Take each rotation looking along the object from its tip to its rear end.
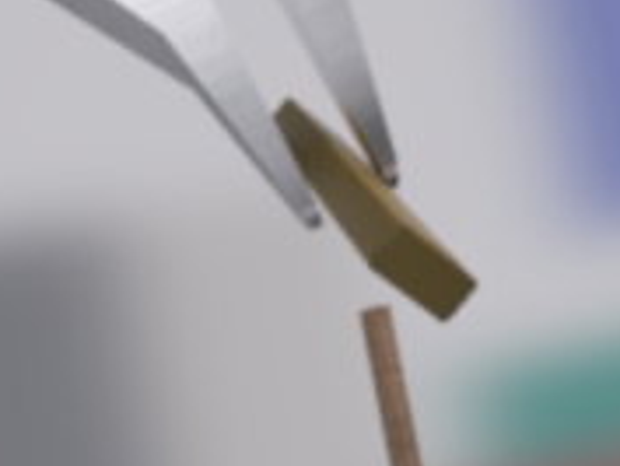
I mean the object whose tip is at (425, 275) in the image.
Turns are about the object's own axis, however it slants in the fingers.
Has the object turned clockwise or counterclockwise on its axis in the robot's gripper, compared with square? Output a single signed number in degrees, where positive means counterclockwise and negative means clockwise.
+25
